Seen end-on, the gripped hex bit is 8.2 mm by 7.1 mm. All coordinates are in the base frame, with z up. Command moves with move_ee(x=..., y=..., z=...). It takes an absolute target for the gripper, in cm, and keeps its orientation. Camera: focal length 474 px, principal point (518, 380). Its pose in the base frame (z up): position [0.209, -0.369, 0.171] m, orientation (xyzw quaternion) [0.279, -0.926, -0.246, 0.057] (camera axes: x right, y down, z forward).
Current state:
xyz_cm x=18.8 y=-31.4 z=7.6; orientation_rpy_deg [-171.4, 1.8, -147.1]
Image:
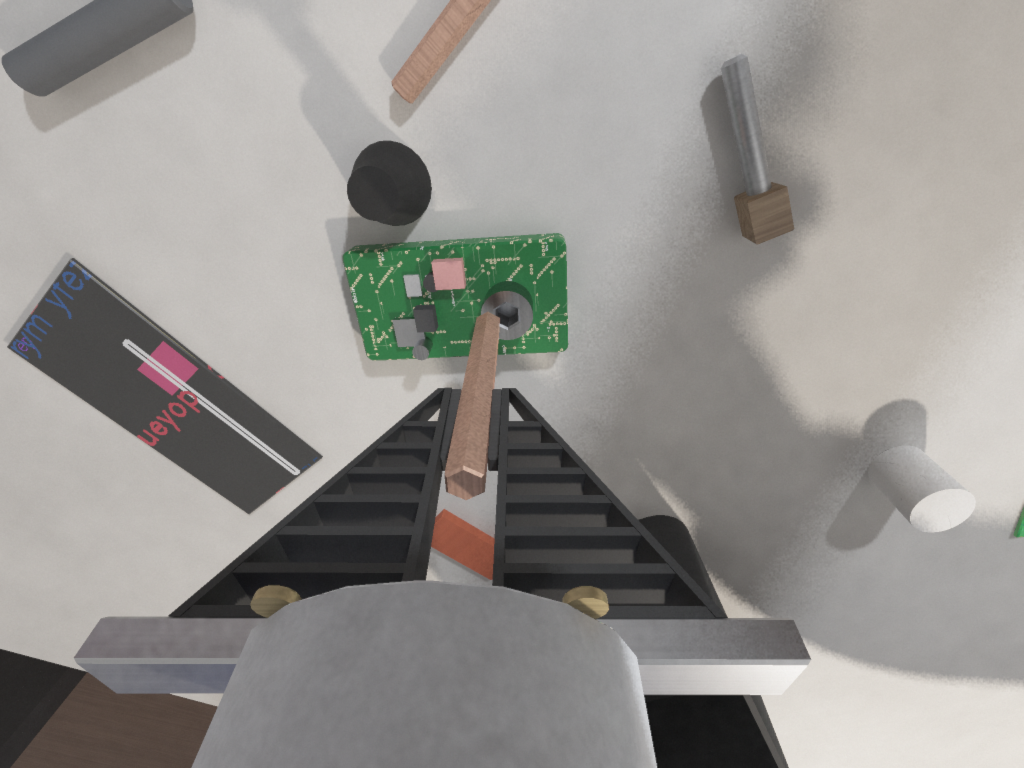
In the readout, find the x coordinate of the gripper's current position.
18.8 cm

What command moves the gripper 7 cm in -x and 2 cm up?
move_ee(x=11.8, y=-31.4, z=9.6)

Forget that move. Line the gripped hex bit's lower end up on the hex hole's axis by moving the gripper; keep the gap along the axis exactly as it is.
move_ee(x=18.3, y=-31.5, z=7.6)
